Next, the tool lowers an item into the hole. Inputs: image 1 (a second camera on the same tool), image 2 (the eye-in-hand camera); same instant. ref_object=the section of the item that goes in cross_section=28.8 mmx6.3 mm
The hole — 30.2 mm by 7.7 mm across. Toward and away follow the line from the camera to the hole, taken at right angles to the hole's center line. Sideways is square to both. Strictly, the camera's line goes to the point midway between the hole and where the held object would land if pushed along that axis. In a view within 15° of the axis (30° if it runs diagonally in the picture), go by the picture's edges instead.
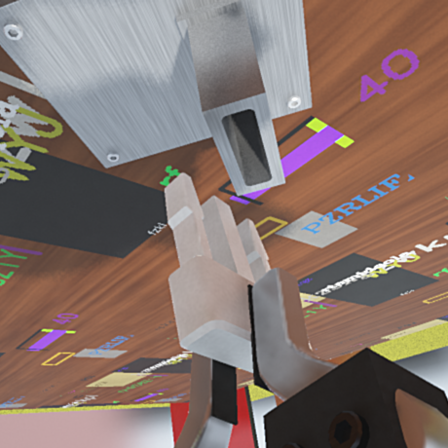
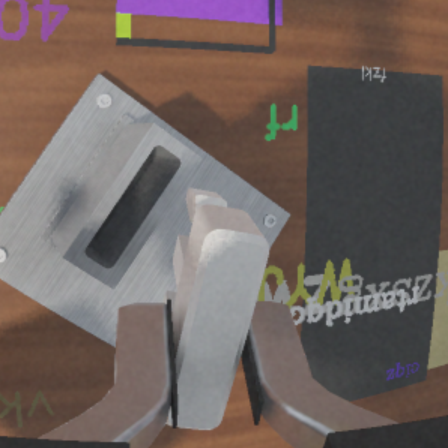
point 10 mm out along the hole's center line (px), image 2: (144, 213)
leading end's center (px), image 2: (189, 249)
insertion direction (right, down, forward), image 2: [-0.30, 0.01, 0.95]
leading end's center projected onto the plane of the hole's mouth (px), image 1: (204, 162)
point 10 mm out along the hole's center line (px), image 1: (256, 185)
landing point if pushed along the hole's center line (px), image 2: (170, 238)
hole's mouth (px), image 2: (133, 207)
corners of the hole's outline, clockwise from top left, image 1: (219, 117), (253, 107), (272, 180), (246, 187)

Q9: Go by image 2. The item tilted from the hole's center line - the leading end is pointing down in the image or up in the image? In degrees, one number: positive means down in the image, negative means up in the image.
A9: -13

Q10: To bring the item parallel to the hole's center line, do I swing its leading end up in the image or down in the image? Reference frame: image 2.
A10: down
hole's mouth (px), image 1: (249, 152)

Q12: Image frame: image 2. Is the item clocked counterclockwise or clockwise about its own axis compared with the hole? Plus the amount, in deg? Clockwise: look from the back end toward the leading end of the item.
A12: counterclockwise, 25 degrees
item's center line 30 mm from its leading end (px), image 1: (241, 308)
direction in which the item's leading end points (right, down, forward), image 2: [-0.05, -0.11, 0.99]

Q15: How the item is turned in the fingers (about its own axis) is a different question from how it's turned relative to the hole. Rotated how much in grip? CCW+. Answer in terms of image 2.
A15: -11°

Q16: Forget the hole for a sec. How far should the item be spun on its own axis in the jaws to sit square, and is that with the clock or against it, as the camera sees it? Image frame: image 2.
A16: 11 degrees against the clock
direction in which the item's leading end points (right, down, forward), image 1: [-0.21, -0.75, 0.63]

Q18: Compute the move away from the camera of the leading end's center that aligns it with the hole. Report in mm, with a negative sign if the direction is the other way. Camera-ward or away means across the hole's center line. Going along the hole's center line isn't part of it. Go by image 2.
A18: -11.4

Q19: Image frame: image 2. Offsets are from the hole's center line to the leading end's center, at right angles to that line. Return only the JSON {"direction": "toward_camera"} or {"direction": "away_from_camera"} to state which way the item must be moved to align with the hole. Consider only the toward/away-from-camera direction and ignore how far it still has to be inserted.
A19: {"direction": "toward_camera"}

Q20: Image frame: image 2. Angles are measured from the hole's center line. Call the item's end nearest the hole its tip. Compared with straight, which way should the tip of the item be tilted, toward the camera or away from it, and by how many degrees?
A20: Toward the camera, 9°
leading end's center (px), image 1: (211, 207)
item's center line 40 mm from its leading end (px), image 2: (212, 336)
